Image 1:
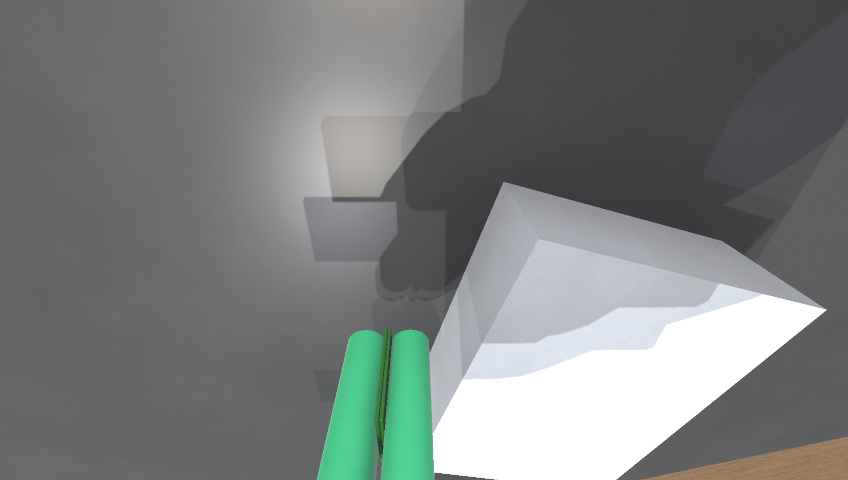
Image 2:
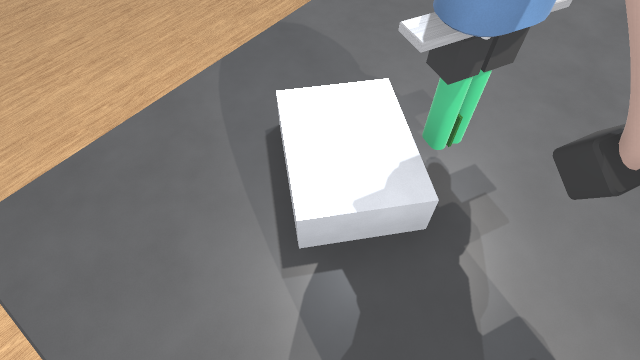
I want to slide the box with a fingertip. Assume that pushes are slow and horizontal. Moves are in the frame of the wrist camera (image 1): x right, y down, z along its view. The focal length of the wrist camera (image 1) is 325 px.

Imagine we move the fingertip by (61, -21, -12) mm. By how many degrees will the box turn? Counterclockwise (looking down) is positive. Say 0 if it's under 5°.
-30
